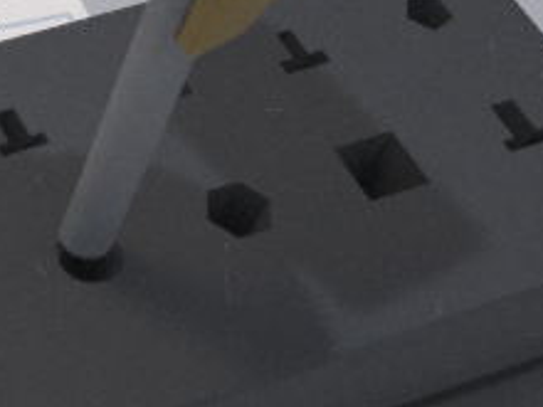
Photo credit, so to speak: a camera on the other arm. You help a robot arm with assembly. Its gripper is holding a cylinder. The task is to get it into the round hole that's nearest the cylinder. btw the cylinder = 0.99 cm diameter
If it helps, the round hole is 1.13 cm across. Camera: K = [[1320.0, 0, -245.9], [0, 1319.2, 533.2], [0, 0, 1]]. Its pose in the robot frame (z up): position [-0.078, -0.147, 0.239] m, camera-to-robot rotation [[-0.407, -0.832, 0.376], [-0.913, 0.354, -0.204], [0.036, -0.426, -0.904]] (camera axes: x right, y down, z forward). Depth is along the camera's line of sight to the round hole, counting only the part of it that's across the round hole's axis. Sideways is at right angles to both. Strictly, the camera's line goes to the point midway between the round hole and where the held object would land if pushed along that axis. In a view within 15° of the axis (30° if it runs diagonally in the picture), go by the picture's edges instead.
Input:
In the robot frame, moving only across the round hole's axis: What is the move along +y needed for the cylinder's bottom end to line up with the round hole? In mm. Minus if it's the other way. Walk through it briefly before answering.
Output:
Move right ≈ 2.0 mm, along [-0.75, -0.66, 0.00]
Move to the far side ≈ -0.7 mm, along [0.66, -0.75, 0.00]
y: 2.0 × -0.66 + -0.7 × -0.75 = -0.8 mm
Final answer: -0.8
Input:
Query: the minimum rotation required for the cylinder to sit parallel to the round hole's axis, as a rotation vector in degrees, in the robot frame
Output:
[-1, -1, 0]
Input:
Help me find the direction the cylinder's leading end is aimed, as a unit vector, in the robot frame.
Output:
[-0.02, 0.02, -1.00]
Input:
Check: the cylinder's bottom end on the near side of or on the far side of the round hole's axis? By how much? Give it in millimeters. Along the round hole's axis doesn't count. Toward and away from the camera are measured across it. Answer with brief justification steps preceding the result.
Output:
Leading end at (85, 237), round hole at (89, 255)
Gap along the axis ≈ 3.6 mm
Pushed straight in, it lands at (80, 249)
Its miss has a component of 2.9 px to the far side
Scale that way ≈ 4.21 px/mm
Offset = 2.9 / 4.21 = 0.7 mm
Final answer: far side, 0.7 mm
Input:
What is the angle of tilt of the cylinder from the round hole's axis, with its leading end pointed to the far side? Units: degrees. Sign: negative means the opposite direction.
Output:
-1
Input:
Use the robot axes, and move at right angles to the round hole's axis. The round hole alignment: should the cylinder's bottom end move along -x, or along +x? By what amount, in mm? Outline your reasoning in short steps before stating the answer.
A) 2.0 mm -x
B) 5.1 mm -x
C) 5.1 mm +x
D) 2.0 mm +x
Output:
Move right ≈ 2.0 mm, along [-0.75, -0.66, 0.00]
Move to the far side ≈ -0.7 mm, along [0.66, -0.75, 0.00]
x: 2.0 × -0.75 + -0.7 × 0.66 = -2.0 mm
Final answer: A
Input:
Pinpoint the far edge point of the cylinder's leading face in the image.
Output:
(93, 218)
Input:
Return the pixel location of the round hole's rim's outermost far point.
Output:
(98, 234)
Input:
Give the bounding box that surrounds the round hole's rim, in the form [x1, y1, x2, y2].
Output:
[59, 231, 119, 280]
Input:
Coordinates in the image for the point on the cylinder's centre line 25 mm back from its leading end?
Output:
(125, 141)
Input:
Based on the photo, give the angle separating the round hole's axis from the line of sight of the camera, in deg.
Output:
40 degrees
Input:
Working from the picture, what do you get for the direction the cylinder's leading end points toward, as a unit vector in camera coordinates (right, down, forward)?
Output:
[-0.04, 0.45, 0.89]
